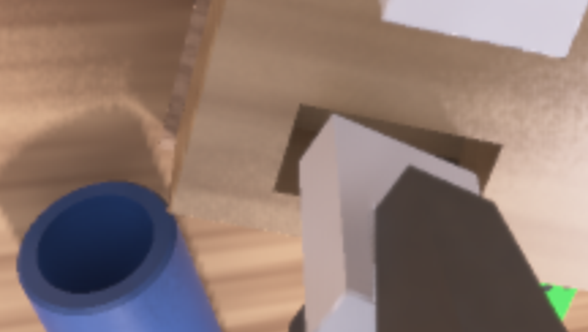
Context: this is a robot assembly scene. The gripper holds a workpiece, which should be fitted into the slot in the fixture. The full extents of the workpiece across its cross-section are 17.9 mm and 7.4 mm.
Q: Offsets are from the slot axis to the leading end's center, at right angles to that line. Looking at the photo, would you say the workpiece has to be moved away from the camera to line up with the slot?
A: Yes
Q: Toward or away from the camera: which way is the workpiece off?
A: Toward the camera
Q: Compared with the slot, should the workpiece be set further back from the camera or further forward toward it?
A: Further back
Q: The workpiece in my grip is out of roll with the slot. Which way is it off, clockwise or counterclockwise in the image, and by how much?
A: Clockwise, by 14.8°.
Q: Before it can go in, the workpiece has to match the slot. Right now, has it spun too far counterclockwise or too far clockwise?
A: clockwise
